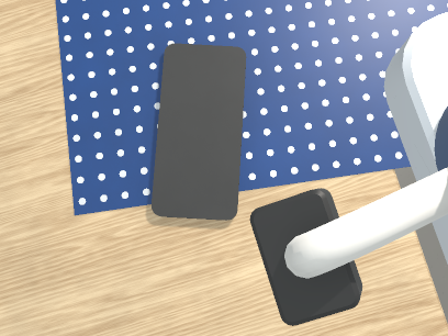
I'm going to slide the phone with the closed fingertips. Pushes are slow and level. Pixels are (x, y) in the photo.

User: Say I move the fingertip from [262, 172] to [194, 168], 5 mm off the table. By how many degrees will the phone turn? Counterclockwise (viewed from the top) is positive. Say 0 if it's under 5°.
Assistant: -26

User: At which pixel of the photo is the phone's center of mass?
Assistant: [200, 130]
